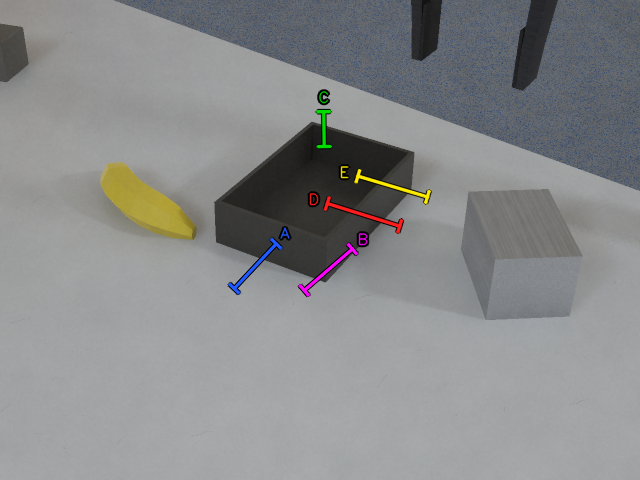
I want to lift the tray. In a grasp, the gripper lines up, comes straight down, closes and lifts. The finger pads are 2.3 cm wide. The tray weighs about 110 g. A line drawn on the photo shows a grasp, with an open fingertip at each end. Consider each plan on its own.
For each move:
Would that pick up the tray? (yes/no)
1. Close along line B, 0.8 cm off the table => no
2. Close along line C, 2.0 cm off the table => no
